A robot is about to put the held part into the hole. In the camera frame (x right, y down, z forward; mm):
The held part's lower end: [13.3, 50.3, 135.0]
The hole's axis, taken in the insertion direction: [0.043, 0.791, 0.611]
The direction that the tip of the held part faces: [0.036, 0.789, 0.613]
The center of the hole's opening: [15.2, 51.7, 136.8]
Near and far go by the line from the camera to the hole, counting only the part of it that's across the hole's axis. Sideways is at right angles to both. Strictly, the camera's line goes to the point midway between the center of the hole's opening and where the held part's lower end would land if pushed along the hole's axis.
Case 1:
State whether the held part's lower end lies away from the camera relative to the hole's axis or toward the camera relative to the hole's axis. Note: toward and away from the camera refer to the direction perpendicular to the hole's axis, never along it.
Toward
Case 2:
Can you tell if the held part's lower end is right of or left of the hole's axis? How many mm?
1.7 mm left
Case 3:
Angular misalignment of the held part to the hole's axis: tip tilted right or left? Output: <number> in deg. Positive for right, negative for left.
-0.5
